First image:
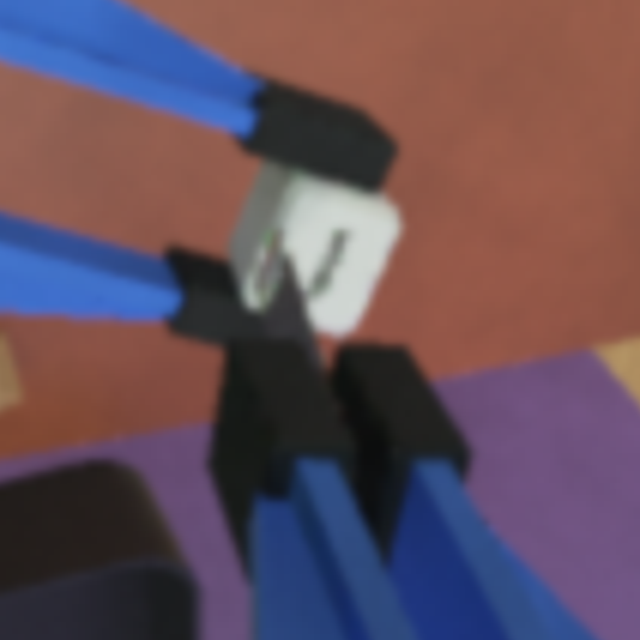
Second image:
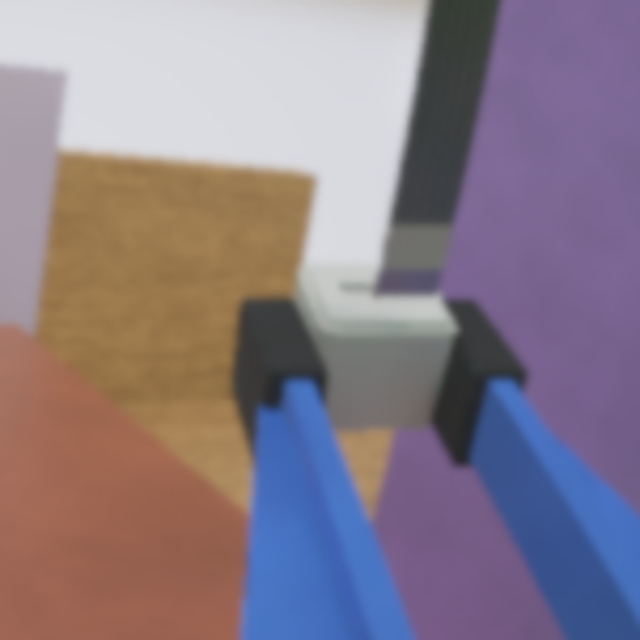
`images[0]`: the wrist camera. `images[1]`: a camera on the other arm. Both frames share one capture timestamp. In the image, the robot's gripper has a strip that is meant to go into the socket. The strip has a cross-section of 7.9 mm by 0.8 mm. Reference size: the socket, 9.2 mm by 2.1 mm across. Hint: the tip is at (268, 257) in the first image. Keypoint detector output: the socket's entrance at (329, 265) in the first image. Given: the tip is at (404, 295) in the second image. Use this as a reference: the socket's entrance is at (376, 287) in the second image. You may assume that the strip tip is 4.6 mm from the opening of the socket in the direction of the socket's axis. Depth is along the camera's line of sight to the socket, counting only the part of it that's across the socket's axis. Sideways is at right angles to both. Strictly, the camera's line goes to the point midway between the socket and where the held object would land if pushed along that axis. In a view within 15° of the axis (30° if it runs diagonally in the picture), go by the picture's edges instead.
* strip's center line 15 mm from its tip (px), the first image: (281, 302)
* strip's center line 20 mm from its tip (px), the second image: (437, 145)
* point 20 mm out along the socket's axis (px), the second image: (404, 141)
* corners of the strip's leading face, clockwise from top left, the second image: (371, 293), (434, 292), (436, 296), (373, 297)
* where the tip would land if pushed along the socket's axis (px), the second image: (396, 328)
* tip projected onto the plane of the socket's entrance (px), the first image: (262, 243)
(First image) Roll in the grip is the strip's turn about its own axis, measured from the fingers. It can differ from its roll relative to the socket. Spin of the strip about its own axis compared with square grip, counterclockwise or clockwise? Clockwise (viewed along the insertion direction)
clockwise
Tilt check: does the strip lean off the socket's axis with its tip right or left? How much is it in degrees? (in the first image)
2.6° right
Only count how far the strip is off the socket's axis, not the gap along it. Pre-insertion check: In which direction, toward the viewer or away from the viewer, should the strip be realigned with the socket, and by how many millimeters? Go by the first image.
Away from the viewer, 7 mm
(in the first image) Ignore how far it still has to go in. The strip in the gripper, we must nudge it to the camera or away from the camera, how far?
Away from the camera, 7 mm.
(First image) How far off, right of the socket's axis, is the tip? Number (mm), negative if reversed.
-6
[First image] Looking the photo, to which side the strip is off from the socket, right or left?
Left
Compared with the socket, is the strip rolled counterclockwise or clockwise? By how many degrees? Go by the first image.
1.0° counterclockwise
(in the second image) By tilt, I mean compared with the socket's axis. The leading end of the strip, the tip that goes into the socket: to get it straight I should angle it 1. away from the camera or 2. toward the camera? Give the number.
2
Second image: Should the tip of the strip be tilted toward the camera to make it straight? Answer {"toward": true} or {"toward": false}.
{"toward": true}
